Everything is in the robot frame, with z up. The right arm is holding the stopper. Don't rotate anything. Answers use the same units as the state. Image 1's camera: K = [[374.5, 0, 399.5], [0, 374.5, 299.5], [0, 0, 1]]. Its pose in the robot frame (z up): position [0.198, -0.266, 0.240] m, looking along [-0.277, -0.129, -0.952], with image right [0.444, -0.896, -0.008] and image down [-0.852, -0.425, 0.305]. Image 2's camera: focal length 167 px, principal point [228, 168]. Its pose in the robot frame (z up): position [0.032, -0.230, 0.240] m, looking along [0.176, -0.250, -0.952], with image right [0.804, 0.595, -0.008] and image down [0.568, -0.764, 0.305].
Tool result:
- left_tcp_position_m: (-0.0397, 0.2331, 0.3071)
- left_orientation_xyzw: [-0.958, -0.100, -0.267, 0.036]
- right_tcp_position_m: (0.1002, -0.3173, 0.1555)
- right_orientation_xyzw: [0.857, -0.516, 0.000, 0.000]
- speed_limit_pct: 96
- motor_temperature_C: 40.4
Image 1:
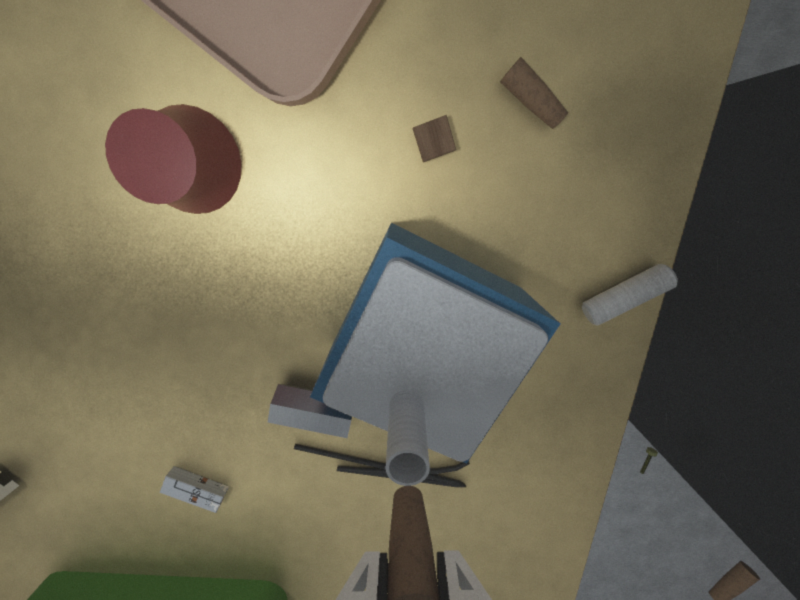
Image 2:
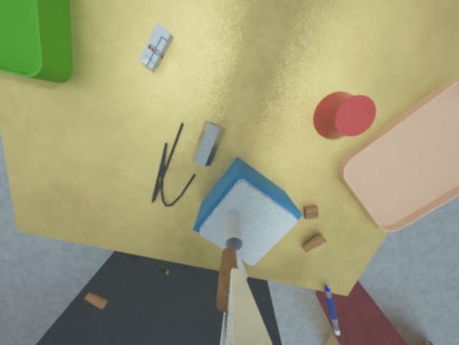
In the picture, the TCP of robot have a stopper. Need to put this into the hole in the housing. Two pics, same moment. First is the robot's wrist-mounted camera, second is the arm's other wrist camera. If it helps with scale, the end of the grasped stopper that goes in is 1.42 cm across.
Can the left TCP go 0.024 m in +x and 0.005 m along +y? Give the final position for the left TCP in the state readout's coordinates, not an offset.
(-0.0157, 0.2381, 0.3071)
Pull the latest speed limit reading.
96%
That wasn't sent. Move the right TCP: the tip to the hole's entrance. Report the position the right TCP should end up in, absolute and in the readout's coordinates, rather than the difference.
(0.1041, -0.3153, 0.1455)
